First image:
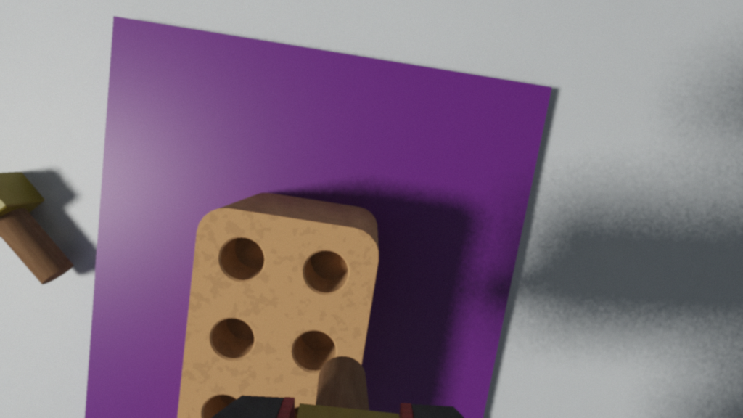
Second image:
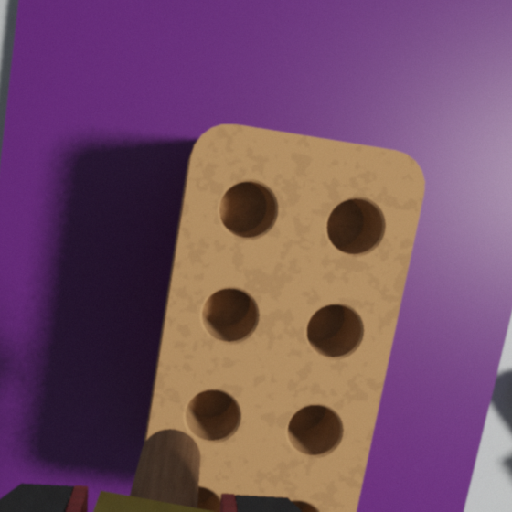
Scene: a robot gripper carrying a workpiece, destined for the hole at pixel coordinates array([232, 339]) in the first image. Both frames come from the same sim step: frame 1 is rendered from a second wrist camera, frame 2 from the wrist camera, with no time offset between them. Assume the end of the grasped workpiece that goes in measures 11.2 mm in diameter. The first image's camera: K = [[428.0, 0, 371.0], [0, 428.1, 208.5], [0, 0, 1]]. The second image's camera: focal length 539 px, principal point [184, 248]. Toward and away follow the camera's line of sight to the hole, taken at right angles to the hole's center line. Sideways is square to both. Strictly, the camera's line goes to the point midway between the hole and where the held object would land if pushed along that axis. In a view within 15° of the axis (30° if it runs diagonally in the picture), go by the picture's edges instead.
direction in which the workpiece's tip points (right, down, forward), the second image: [0.07, -0.15, 0.99]
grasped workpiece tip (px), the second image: [170, 456]
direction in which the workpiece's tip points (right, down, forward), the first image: [-0.07, -0.11, 0.99]

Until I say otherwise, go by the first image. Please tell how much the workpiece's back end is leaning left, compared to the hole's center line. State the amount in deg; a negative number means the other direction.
-3

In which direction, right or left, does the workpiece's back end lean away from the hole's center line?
right
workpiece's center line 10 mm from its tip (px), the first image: [342, 402]
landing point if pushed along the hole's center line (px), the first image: [346, 348]
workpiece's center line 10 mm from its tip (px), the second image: [165, 488]
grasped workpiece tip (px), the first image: [342, 378]
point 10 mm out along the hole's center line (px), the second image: [327, 454]

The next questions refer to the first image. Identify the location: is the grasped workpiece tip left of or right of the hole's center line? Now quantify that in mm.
right, 29.5 mm

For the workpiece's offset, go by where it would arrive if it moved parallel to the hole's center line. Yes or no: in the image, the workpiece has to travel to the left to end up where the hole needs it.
Yes

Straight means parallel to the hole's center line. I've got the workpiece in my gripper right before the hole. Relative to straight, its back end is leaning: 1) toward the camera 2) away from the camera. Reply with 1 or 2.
1
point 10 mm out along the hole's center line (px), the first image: [219, 356]
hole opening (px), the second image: [314, 431]
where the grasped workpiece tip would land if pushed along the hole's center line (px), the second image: [172, 420]

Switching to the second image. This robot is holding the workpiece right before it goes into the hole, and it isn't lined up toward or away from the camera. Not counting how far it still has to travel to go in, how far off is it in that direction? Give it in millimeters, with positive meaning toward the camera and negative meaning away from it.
+10.4 mm
